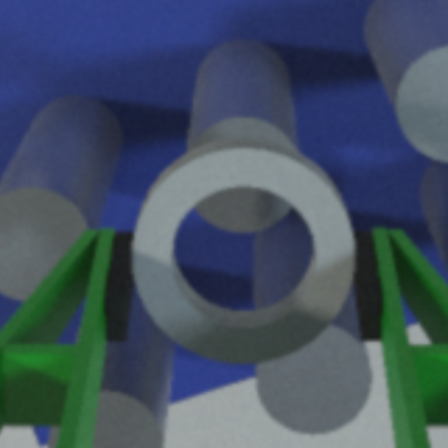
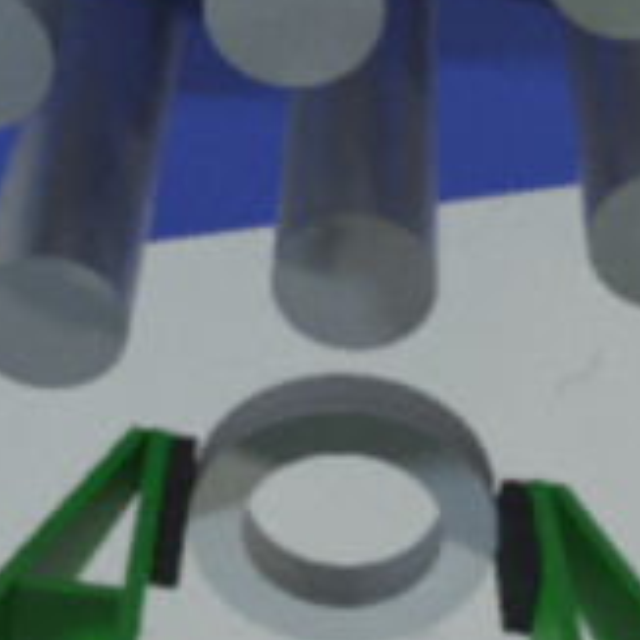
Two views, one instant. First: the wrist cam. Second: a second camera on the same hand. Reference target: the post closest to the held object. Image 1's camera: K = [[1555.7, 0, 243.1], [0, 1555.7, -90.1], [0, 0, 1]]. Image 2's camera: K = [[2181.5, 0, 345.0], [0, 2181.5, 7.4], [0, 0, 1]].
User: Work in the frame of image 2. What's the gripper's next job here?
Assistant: It's lined up and straight, so push it straight on.

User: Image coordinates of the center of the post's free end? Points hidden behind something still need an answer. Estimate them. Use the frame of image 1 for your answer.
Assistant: [242, 175]

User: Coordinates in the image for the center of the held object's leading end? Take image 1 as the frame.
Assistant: [243, 242]

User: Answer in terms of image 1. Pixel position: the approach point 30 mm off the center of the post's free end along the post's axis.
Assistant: [242, 250]

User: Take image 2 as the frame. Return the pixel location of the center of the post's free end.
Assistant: [354, 283]

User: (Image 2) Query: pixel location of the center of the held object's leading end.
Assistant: [344, 490]

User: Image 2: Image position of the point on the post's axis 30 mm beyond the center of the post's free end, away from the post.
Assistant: [344, 510]

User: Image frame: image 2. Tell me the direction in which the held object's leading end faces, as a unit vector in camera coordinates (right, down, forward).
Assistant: [0.03, -0.48, 0.87]

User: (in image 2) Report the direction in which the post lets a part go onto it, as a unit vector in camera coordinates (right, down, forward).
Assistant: [0.03, -0.48, 0.87]

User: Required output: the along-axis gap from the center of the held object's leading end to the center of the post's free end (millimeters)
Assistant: 27.6

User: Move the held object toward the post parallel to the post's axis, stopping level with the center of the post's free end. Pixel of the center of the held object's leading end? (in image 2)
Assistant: [353, 284]

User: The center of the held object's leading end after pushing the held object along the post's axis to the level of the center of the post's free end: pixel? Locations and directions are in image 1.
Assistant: [243, 174]
